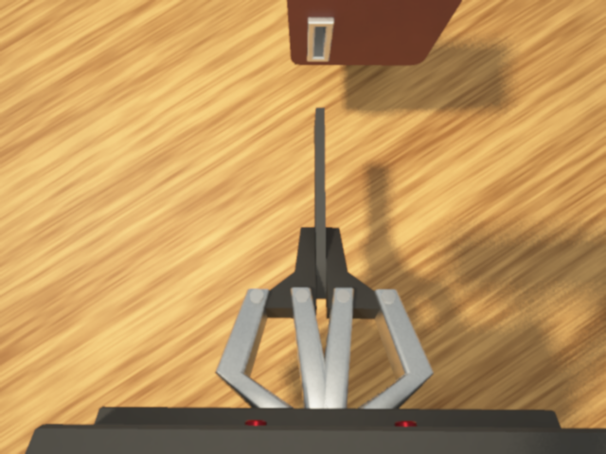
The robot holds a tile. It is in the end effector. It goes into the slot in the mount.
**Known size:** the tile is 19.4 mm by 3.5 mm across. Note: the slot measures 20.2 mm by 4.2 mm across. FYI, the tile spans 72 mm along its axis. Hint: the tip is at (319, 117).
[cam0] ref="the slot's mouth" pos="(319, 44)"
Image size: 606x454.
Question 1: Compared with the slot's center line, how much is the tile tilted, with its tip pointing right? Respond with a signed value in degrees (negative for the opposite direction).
-0.4
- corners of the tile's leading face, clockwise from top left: (315, 107), (324, 107), (322, 126), (314, 126)
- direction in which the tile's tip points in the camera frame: [0.00, -1.00, 0.07]
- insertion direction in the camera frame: [0.00, -1.00, 0.07]
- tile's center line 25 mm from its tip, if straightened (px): (318, 177)
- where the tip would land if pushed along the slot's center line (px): (319, 44)
